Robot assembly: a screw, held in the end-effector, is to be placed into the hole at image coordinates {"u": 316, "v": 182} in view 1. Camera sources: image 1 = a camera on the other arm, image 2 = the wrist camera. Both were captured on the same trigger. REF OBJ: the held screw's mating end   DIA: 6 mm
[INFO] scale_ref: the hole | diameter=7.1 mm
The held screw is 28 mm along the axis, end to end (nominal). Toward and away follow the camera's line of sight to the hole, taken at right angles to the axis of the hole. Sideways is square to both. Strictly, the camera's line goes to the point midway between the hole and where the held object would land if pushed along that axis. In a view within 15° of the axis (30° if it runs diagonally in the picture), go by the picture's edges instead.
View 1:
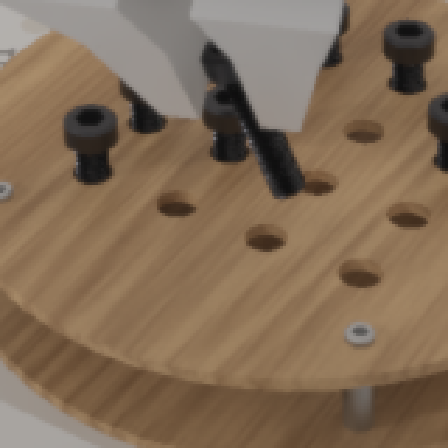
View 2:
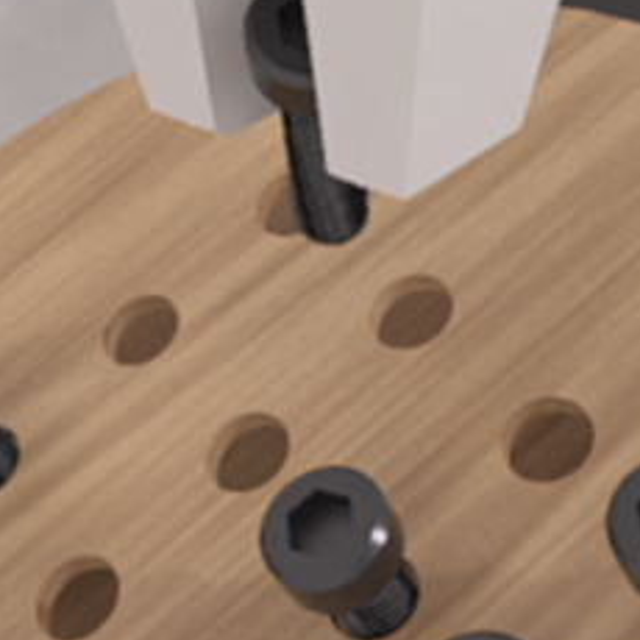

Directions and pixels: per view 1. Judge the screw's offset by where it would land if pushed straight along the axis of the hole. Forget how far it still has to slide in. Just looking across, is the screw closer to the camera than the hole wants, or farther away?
closer
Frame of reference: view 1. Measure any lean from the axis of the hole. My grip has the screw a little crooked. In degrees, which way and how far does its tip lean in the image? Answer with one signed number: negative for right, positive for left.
-20.2°
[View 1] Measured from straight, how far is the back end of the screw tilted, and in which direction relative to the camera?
3.5°, away from the camera
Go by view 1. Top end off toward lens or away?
away
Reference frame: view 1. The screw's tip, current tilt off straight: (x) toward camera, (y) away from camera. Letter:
x
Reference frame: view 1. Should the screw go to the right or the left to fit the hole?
It should go to the right.
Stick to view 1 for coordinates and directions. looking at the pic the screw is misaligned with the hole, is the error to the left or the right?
to the left
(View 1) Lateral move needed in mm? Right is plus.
4 mm
